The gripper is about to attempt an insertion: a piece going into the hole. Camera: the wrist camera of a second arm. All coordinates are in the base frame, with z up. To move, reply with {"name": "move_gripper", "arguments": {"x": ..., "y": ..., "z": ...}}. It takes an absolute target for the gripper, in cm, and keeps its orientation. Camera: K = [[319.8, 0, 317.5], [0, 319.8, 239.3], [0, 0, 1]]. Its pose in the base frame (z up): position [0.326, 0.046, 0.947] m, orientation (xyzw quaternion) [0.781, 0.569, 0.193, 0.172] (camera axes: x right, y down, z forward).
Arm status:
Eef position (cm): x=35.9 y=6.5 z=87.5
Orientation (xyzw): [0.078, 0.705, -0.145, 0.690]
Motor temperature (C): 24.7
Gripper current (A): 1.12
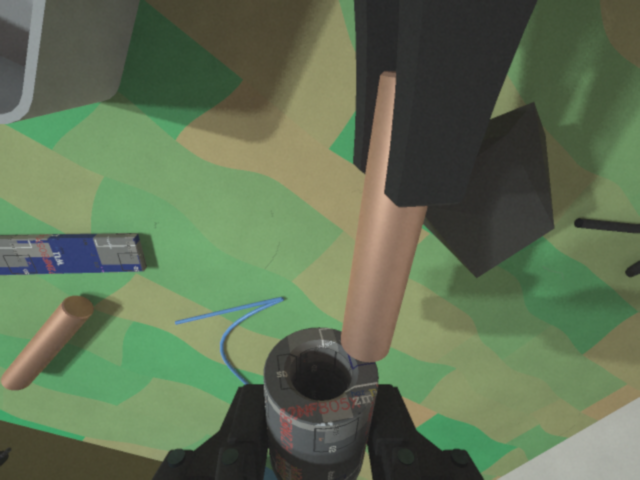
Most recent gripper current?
1.12 A
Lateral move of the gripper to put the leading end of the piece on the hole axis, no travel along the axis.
{"name": "move_gripper", "arguments": {"x": 35.4, "y": 5.0, "z": 88.3}}
